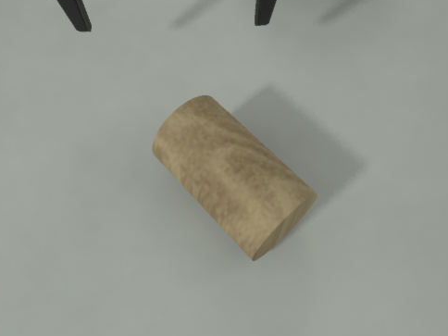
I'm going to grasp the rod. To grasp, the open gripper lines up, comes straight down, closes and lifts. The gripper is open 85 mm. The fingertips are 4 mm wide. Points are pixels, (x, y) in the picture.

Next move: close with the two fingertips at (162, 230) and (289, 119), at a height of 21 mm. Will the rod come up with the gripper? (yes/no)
yes
